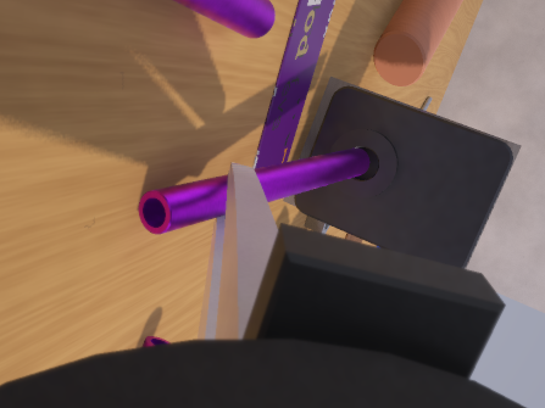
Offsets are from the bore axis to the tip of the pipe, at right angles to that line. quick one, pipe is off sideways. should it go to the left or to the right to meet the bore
to the right
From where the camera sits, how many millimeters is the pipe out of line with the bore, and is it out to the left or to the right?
1.1 mm, to the left
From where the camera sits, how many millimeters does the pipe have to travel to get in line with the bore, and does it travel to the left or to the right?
1.1 mm, to the right
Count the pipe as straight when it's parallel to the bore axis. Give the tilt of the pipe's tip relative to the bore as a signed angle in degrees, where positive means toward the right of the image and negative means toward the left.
+14°
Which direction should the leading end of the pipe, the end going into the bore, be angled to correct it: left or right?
left
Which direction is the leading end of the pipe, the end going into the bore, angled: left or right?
right
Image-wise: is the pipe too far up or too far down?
Too far up
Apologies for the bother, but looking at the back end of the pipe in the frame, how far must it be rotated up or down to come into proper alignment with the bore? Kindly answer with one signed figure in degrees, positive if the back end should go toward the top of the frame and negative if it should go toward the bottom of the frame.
+5°
